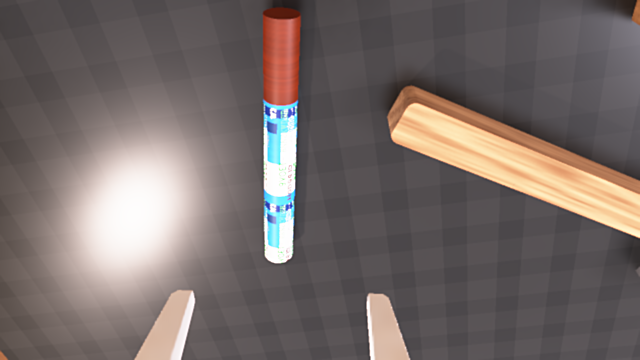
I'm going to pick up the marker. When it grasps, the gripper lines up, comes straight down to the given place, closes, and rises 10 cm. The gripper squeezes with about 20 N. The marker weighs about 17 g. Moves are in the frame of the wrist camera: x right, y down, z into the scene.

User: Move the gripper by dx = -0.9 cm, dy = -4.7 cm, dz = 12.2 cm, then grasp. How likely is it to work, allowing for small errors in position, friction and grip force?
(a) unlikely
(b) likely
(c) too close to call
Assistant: b
